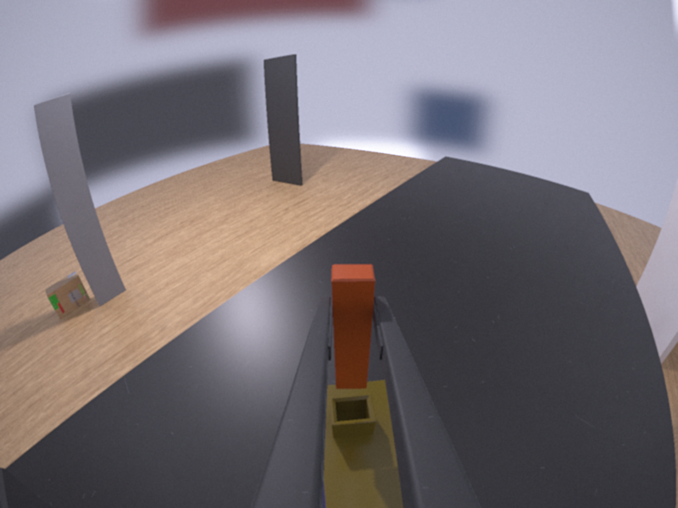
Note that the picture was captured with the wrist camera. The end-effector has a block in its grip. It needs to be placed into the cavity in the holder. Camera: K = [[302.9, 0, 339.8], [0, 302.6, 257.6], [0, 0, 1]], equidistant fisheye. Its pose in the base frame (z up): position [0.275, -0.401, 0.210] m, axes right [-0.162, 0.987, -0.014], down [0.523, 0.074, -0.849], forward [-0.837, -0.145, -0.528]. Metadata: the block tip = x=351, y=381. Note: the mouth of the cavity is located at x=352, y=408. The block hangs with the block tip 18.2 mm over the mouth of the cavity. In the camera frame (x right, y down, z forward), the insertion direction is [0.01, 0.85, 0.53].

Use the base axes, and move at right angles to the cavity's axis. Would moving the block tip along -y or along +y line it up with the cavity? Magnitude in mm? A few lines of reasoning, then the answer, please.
Move right ≈ 1.2 mm, along [-0.12, 0.99, 0.00]
Move to the far side ≈ -7.8 mm, along [-0.99, -0.12, 0.00]
y: 1.2 × 0.99 + -7.8 × -0.12 = 2.1 mm
Final answer: 2.1 mm +y
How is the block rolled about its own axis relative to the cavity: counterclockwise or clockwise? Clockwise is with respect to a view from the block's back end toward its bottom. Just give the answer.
clockwise
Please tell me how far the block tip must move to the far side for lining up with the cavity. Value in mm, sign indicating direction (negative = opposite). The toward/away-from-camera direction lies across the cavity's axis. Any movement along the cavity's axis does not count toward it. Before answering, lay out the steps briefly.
Bottom at x=351, y=381, cavity at x=352, y=408
Gap along the axis ≈ 18.2 mm
Pushed straight in, it lands at x=350, y=398
Its miss has a component of 10.8 px to the far side
Scale that way ≈ 1.38 px/mm
Offset = 10.8 / 1.38 = 7.8 mm
Final answer: -7.8
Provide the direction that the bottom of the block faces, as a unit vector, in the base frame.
[0.00, 0.00, -1.00]
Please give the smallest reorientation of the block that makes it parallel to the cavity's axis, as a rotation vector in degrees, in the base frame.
[0, 0, 0]
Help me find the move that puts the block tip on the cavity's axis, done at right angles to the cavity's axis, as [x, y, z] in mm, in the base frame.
[7.7, 2.1, 0.0]
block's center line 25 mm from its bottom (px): x=351, y=353
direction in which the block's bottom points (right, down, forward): [0.01, 0.85, 0.53]
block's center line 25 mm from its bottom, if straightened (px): x=351, y=353
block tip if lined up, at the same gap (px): x=352, y=392
